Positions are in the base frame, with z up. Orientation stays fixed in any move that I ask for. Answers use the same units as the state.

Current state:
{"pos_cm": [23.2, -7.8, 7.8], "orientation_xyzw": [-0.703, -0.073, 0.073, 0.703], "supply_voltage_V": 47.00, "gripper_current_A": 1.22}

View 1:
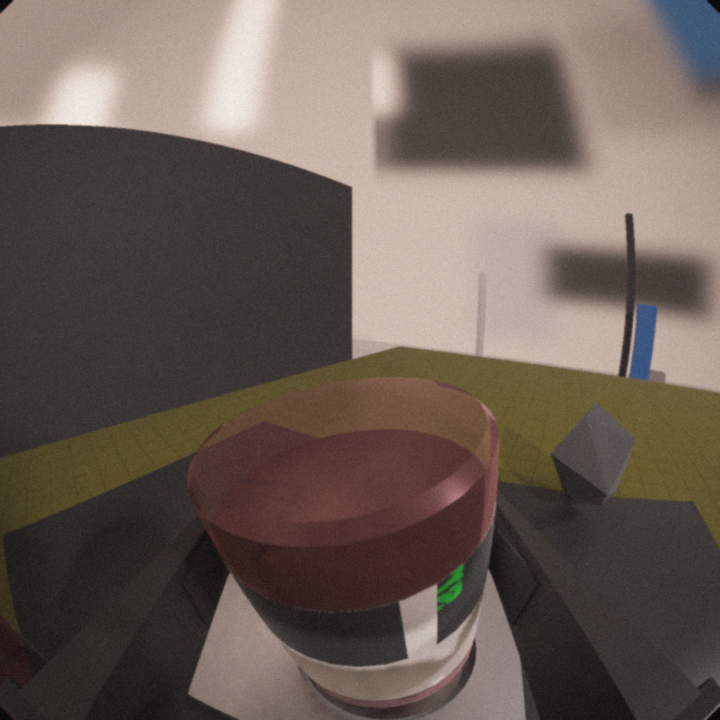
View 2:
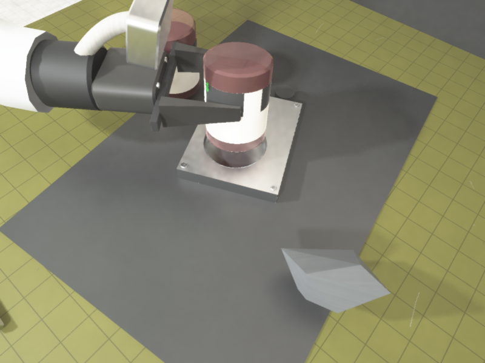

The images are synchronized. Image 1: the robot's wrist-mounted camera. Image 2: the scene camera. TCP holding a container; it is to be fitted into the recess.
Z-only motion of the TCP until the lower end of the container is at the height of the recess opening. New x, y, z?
[23.2, -7.8, 6.6]
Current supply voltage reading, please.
47.00 V
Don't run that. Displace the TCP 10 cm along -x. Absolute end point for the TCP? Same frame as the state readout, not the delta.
[13.2, -7.8, 7.8]
